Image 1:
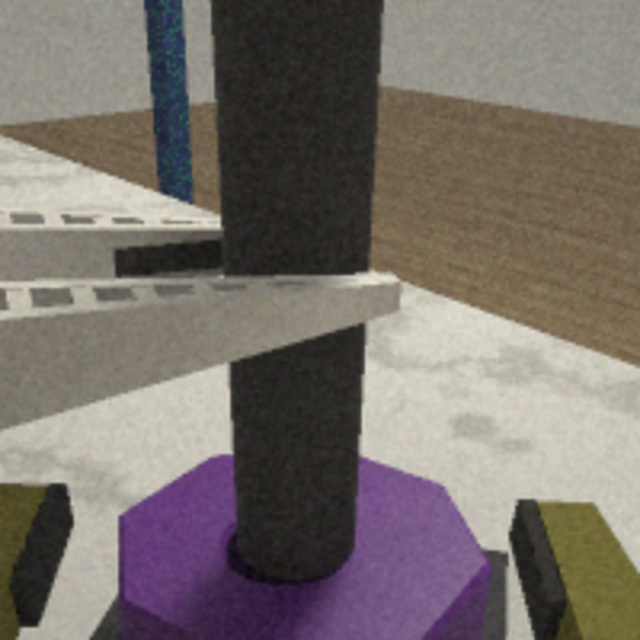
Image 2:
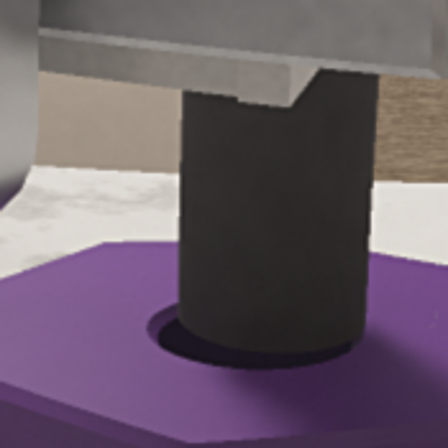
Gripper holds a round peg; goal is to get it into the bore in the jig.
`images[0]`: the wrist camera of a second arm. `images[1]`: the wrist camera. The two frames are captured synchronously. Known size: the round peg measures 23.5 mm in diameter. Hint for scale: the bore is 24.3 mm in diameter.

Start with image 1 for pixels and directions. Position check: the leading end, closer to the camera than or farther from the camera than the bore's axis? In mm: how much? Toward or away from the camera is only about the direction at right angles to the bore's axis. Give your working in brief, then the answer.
Image 1: leading end at (296, 540), bore at (285, 543)
Image 2: leading end at (271, 315), bore at (254, 329)
Let g be the gap along the axis, d the offset away from image 1's camera, and s the offset to the right in image 1
s ≈ 2.1 mm
In image 1 it looks 0.6 mm out along the axis: 0.81 g + 0.59 d = 0.6
In image 2 it looks 2.1 mm across the axis (right is positive): -0.75 d + 0.67 s = 2.1
Solving: g = 1.4 mm, d = -0.9 mm
=> 0.9 mm closer
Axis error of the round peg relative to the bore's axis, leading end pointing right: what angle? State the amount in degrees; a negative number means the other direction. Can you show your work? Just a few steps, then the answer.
Leading end at (296, 540)
50 mm back along its center line: (296, 302)
If it were straight, that would be at (298, 298)
The difference has a component of 2.3 px left
At about 6.01 px/mm, that's 2.3 / 6.01 = 0.4 mm
Its top leans asin(0.4 / 50) = 0° that way
=> 0
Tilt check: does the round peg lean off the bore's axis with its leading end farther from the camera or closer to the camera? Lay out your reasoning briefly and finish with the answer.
If it were straight, the round peg would be seen about 54° from end-on
It's seen about 52° from end-on
Its top leans 54 - 52 = 2° closer to the camera, so its leading end points farther from the camera
=> farther
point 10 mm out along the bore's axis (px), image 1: (285, 502)
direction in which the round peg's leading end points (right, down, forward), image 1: [0.00, 0.81, 0.58]
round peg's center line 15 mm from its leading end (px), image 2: (275, 202)
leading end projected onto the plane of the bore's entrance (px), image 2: (271, 327)
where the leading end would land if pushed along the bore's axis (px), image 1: (296, 546)
